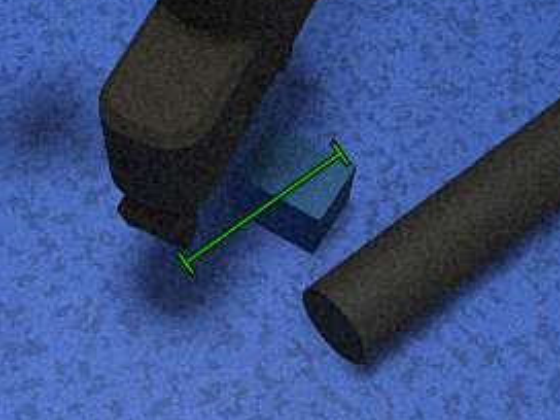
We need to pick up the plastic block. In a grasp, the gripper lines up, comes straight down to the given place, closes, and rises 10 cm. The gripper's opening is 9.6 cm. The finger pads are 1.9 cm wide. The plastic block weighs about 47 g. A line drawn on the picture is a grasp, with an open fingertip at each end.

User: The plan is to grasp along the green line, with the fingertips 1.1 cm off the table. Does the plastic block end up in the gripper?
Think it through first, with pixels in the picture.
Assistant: Open fingertips: (185, 262) and (340, 153)
Way in: clear.
The fingers overlap it by 2.2 cm from their tips.
Width at the pads: 3.7 cm
Once gripped, the pads press on it head-on.
Weight: about 47 g
Center of mass: (293, 188), 0.4 cm horizontally from the middle of where it's gripped
The pads can hold that.
Answer: Yes.
